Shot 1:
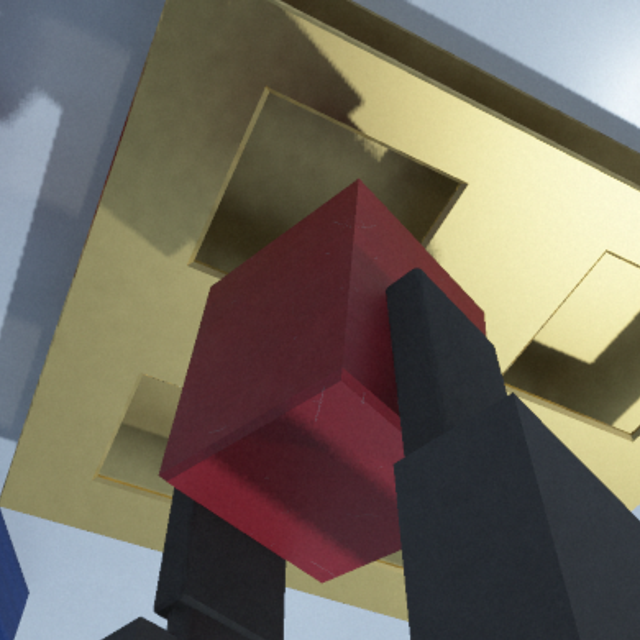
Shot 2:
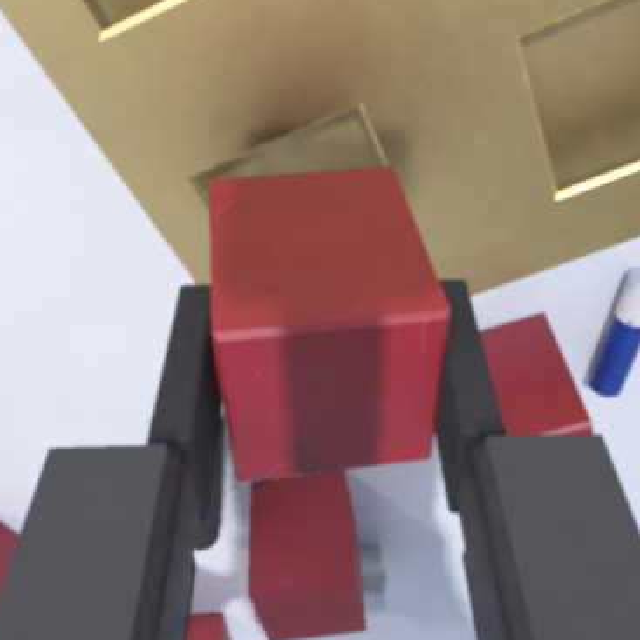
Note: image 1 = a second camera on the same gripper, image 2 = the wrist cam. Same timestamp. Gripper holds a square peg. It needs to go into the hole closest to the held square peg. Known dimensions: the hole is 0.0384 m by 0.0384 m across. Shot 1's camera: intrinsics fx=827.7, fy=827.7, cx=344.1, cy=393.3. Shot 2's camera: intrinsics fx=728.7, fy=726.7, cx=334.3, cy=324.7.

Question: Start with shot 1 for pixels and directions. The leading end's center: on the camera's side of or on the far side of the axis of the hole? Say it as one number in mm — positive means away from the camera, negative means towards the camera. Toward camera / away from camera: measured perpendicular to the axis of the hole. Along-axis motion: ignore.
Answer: 2.4
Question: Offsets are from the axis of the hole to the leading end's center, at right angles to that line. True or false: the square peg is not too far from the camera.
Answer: False
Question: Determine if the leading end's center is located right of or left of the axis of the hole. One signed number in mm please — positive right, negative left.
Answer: 4.9
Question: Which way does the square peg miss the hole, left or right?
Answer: right
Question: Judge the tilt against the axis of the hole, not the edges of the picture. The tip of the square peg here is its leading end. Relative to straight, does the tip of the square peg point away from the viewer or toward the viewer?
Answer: toward
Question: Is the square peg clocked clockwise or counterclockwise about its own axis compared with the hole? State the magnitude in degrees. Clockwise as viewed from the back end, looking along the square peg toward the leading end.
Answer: 22.5° clockwise
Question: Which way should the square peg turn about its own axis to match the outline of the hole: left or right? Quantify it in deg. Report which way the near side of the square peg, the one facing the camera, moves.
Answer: 22.5° left
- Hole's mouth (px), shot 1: (322, 226)
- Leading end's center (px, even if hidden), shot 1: (347, 295)
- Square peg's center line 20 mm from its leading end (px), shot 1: (340, 375)
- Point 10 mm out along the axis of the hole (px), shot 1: (321, 255)
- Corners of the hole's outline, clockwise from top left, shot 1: (268, 94), (461, 185), (364, 332), (192, 263)
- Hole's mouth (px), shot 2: (311, 214)
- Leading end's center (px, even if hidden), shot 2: (304, 245)
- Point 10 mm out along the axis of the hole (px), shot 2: (313, 240)
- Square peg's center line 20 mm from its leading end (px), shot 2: (316, 308)
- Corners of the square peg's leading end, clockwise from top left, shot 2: (214, 181), (386, 168), (380, 299), (232, 313)
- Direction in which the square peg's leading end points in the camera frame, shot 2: [-0.14, -0.66, 0.74]
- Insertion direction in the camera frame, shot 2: [-0.06, -0.66, 0.75]
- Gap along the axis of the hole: 19.0 mm
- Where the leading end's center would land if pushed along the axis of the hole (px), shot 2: (301, 195)
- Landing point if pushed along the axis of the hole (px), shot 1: (347, 237)
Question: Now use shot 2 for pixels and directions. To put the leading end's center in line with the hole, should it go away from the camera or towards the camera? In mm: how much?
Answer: 5.1 mm away
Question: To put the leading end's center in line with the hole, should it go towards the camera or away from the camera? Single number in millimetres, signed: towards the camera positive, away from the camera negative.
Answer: -5.1
